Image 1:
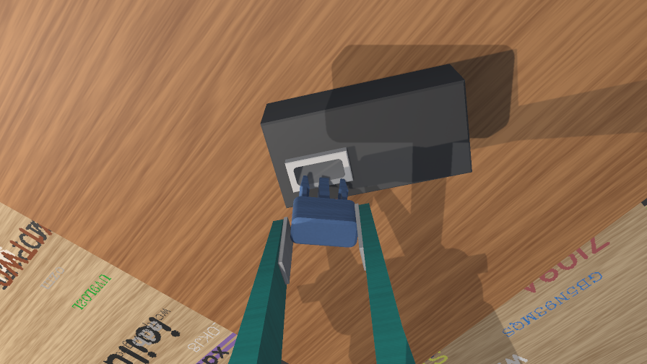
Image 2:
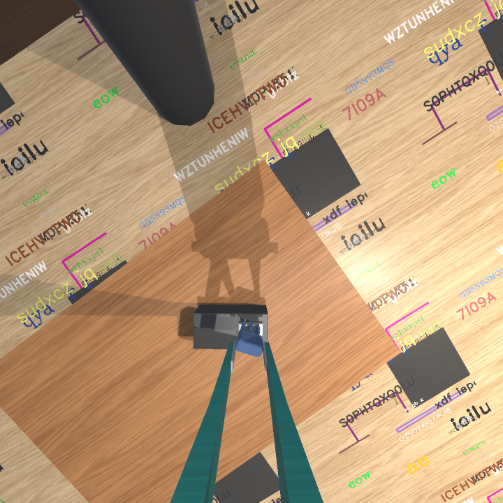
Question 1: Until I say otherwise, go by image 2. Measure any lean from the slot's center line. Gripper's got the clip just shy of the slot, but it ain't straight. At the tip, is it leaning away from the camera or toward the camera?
Toward
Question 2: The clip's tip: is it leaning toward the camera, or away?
toward
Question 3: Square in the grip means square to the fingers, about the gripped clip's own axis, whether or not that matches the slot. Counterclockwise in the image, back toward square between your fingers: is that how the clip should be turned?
Yes
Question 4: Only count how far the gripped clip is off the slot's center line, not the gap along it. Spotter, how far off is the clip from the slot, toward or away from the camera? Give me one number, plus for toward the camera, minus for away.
+6 mm
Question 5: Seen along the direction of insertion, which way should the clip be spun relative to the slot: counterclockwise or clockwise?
It should be spun counterclockwise.
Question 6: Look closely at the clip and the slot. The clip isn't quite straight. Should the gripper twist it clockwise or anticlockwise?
anticlockwise
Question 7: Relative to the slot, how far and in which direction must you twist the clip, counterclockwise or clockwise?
Twist it 18.1° counterclockwise.
